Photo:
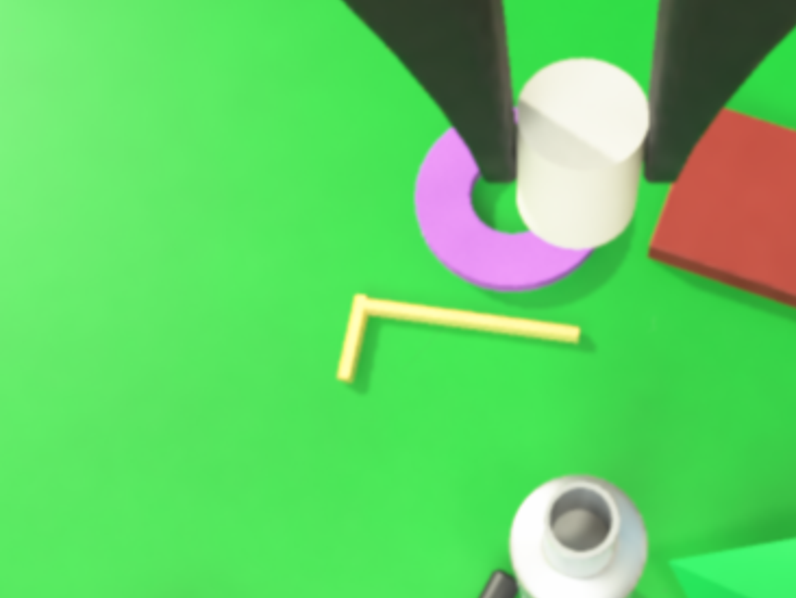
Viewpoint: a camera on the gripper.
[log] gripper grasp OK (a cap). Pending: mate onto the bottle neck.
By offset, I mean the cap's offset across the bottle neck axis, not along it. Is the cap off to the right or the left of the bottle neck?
It's off to the left.
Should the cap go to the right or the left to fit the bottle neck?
It should go to the right.
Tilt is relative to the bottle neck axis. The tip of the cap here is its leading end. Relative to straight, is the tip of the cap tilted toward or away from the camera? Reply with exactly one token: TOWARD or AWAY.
TOWARD
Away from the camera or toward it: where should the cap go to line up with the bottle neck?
Toward it
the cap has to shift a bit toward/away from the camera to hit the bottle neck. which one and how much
toward, 35.6 mm
